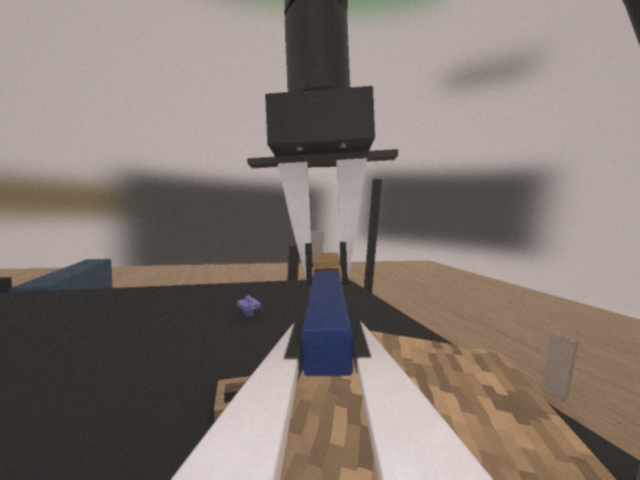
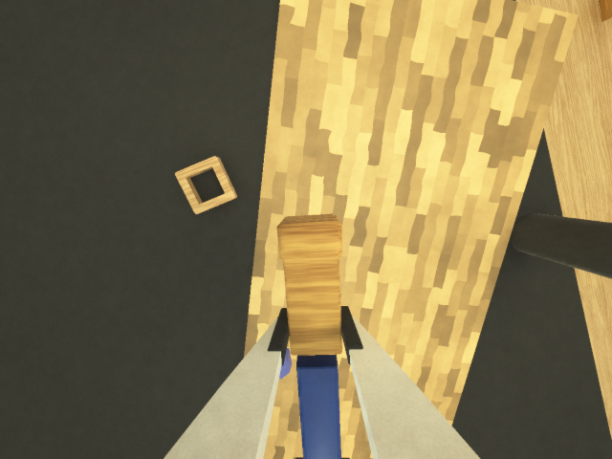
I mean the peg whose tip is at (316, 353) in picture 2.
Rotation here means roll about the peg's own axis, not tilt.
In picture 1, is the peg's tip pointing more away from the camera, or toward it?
Away
